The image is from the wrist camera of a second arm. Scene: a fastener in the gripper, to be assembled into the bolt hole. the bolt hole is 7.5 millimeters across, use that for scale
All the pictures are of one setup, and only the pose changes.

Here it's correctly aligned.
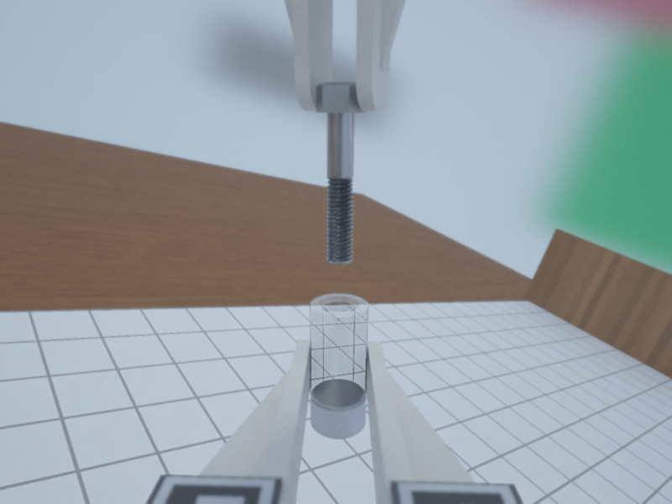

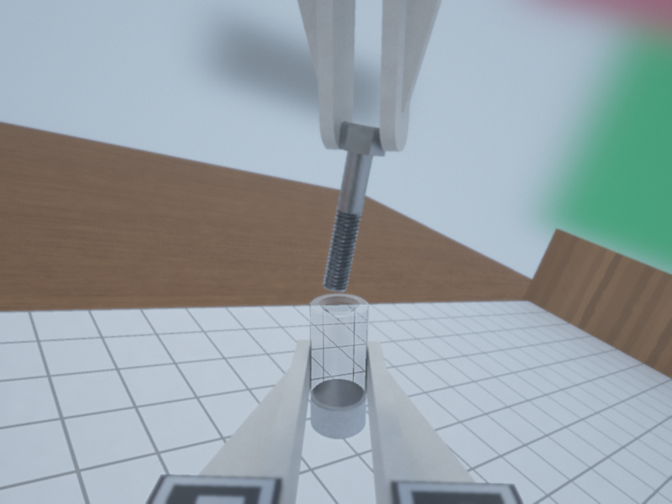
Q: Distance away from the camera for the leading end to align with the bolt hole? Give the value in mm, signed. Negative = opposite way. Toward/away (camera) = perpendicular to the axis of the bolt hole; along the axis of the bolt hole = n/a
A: -3.1
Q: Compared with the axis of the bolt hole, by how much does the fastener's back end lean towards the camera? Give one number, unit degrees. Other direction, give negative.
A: 1
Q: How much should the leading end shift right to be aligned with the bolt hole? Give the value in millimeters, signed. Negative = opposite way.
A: 1.1

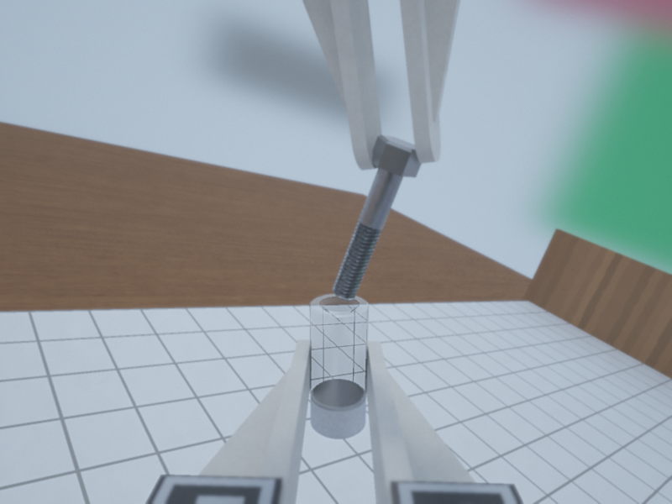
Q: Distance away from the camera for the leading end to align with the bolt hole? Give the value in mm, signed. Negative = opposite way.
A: -3.5
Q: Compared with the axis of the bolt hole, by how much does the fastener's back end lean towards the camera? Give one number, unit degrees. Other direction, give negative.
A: 7
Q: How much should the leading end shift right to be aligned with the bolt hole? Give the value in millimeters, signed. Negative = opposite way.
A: -1.0

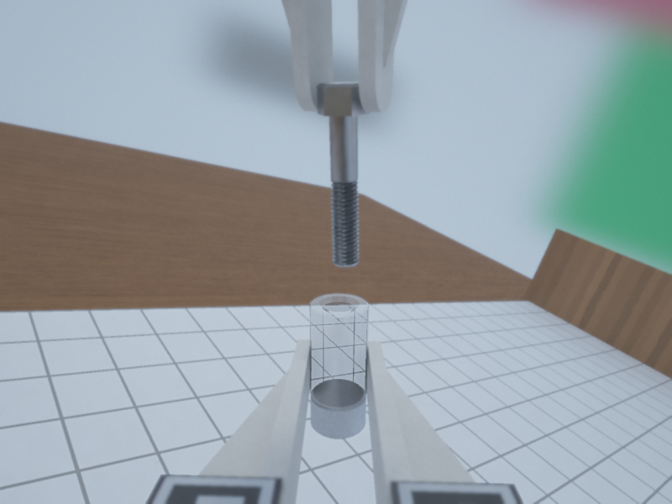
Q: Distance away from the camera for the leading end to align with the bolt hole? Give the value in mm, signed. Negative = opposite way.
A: 1.5
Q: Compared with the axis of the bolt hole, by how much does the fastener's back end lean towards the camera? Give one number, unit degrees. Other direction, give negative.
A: 6
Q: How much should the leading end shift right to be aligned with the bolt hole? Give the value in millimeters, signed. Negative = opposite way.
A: -1.5

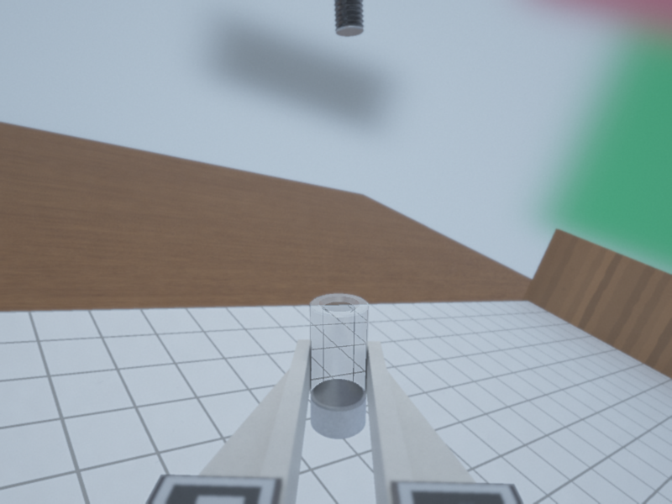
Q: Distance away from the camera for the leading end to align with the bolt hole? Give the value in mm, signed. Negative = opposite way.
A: -0.6
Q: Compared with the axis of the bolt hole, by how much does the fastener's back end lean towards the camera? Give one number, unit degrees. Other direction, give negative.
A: -8
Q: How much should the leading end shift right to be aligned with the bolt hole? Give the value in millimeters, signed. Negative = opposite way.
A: -1.7

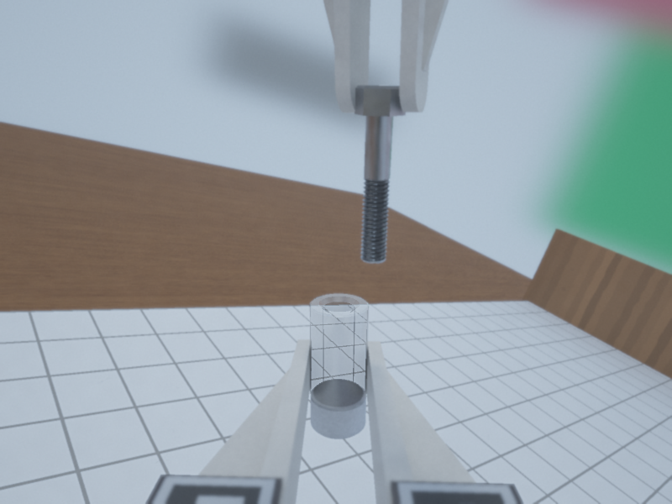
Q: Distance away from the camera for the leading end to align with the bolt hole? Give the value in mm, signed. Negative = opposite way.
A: -2.4
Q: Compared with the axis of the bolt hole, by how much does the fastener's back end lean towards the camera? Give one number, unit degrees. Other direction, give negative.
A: 3
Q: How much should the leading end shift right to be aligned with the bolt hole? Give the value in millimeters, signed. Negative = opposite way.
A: -7.8

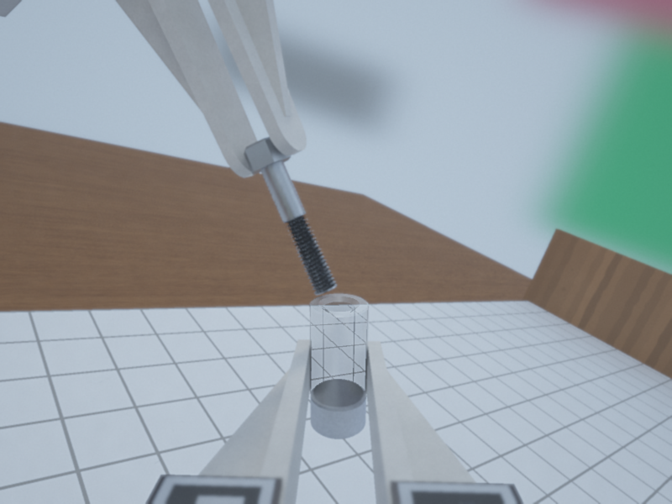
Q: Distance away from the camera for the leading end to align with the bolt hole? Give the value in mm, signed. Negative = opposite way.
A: -4.3
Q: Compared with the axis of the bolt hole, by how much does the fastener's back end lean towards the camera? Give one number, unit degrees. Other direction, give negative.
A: -10
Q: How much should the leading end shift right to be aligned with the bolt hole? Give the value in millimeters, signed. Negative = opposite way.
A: 3.1

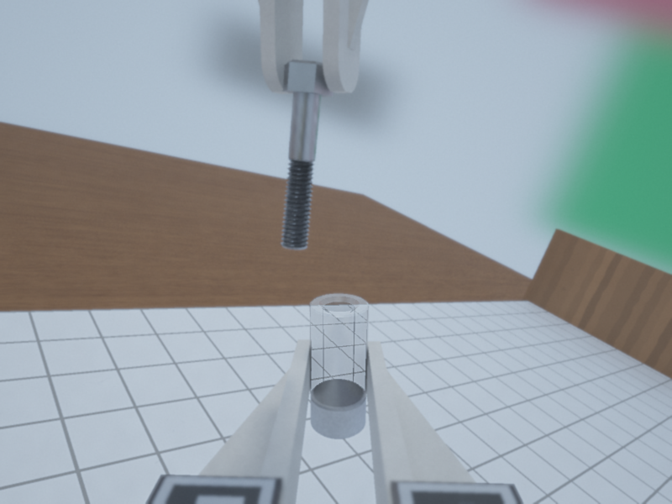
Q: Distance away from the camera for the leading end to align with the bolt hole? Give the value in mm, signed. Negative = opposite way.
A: 2.0
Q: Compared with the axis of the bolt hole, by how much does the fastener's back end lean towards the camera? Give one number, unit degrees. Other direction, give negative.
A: -2
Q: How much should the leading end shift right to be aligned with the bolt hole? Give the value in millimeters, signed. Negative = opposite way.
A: 10.1
